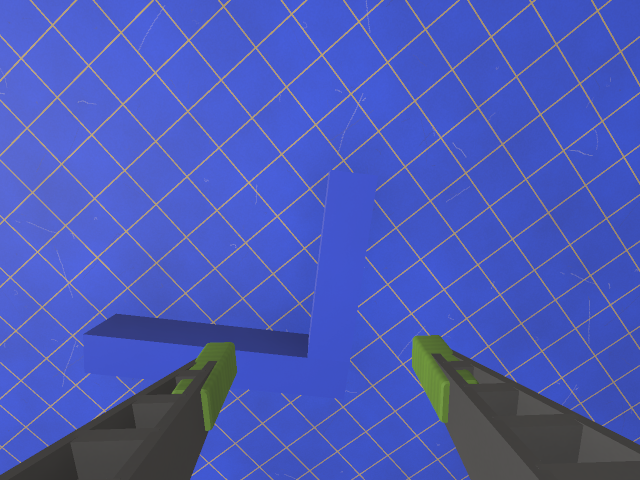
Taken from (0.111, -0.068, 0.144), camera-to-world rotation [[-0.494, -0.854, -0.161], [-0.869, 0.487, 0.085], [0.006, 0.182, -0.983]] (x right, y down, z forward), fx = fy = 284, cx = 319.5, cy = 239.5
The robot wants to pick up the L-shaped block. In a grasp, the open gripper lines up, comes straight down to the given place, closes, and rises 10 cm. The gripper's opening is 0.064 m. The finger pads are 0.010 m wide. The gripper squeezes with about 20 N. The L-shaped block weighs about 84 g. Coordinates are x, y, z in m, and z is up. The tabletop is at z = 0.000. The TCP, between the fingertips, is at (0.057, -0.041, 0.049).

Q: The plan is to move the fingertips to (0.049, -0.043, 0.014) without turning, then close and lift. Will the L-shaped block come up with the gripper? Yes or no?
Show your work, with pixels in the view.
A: Open fingertips: (271, 326) and (401, 322)
Their height above the table: 0.014 m
Way in: clear.
The fingers overlap it by 0.008 m from their tips.
Width at the pads: 0.021 m
Once gripped, the pads press on it about 5° from head-on.
Weight: about 84 g
Center of mass: (269, 319), 0.031 m horizontally from the middle of where it's gripped
The pads can hold that.
Answer: Yes
